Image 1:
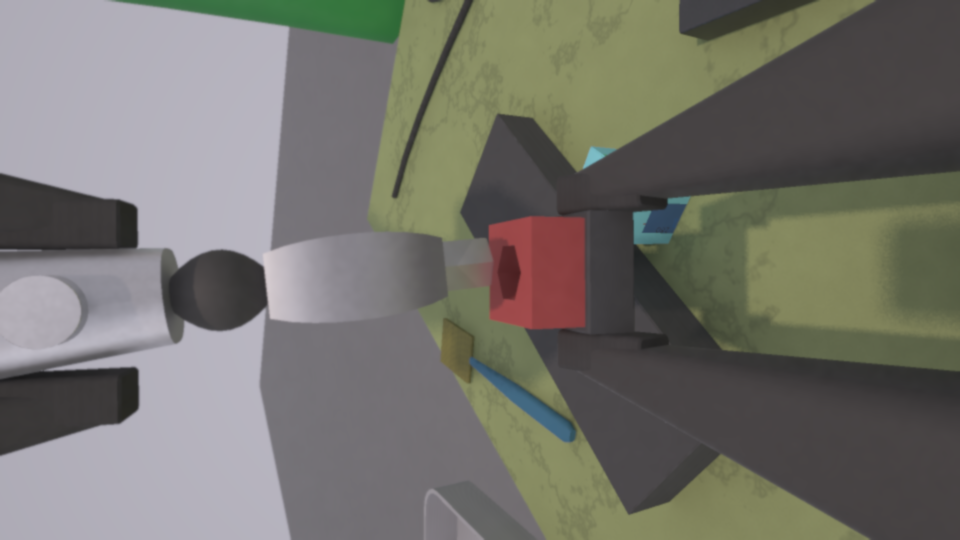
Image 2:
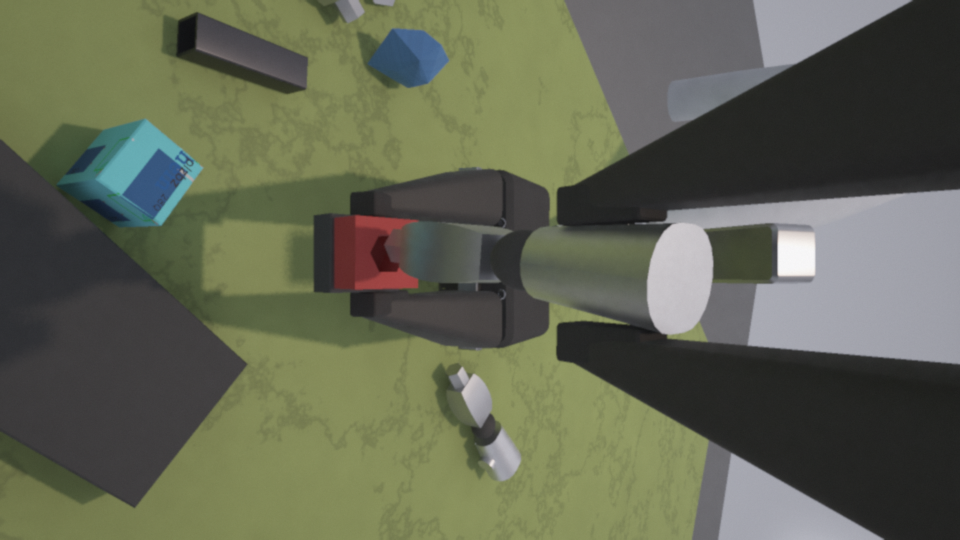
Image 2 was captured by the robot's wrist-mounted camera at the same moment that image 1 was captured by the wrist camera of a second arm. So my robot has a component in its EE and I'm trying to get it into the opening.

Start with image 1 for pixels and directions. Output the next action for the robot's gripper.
Swing the component's back end 6° up in the image, pivoting on its tip. Move the component 2.4 mm down in the image. Then slide it straight in.
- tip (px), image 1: [484, 261]
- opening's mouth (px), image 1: [508, 272]
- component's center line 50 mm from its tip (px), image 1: [243, 287]
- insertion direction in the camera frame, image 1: [0.94, -0.01, 0.34]
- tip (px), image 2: [399, 245]
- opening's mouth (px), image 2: [388, 253]
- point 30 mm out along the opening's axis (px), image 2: [448, 251]
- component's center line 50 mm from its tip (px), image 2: [513, 258]
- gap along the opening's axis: 5.8 mm
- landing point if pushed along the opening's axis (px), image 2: [388, 245]
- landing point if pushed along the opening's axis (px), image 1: [508, 261]

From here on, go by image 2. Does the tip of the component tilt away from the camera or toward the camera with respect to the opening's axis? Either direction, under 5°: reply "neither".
neither
